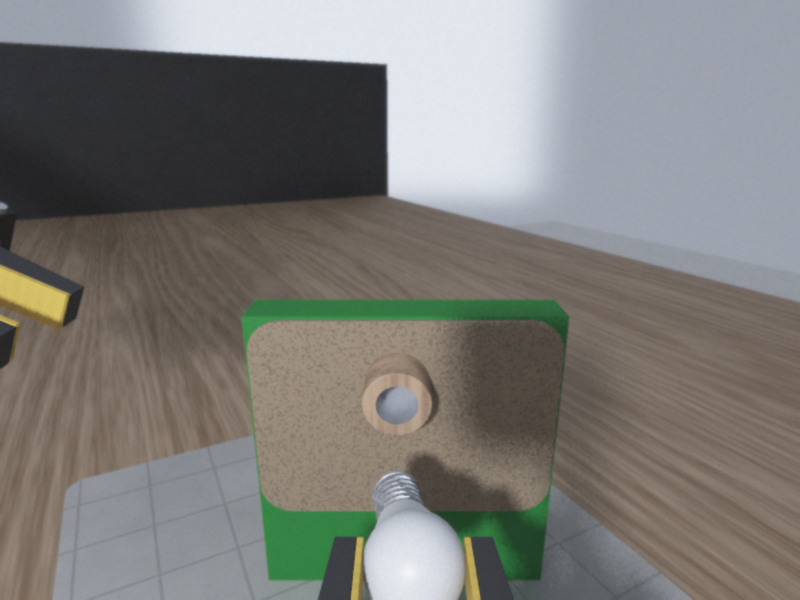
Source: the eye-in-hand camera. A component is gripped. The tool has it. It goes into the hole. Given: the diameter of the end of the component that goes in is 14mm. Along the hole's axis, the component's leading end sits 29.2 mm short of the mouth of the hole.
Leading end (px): (395, 490)
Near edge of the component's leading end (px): (395, 470)
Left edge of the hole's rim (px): (375, 405)
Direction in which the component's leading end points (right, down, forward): [-0.16, -0.26, 0.95]
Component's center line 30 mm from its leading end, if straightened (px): (394, 572)
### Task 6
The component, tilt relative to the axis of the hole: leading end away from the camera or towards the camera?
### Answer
Away
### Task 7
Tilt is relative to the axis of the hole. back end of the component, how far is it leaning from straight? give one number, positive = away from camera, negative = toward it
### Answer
-3°
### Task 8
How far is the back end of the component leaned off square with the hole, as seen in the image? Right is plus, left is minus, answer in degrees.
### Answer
9°
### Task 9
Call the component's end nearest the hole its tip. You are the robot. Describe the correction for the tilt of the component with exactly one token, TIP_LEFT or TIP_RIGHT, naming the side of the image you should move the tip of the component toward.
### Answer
TIP_RIGHT
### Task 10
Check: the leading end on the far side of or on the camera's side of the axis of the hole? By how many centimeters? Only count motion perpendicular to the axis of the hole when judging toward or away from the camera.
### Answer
Far side, 1.18 cm
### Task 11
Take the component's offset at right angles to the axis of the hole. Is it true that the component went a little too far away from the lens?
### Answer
Yes
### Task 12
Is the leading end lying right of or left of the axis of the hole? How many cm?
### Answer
Left, 0.01 cm
